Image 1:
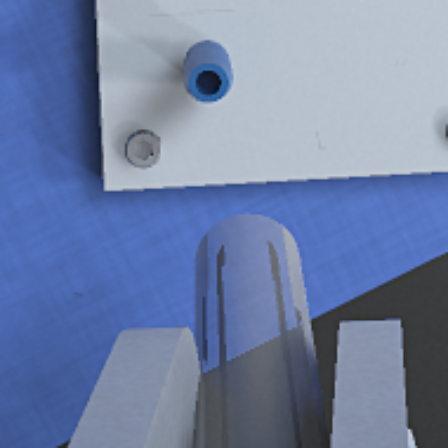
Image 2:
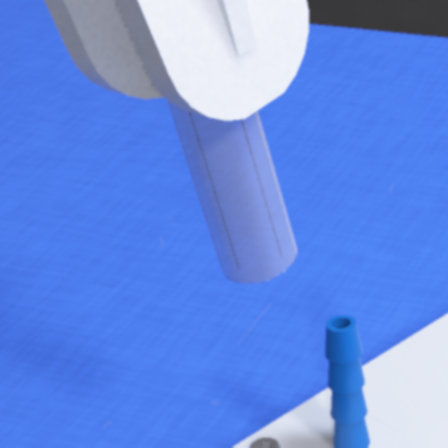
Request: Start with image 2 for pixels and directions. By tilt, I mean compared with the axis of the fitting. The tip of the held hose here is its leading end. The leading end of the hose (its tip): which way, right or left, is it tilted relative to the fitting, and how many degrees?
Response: Right, 8°
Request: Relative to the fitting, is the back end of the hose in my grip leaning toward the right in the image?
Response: No
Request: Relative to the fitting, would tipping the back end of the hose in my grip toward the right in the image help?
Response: Yes
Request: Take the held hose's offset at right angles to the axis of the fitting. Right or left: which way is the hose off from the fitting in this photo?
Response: It's off to the left.
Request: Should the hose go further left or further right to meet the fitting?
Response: right
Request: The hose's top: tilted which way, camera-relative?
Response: Toward the camera.
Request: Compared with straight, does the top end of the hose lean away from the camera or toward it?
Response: toward
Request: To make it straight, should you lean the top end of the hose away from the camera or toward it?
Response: away
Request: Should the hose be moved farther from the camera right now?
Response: Yes
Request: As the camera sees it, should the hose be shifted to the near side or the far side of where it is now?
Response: the far side
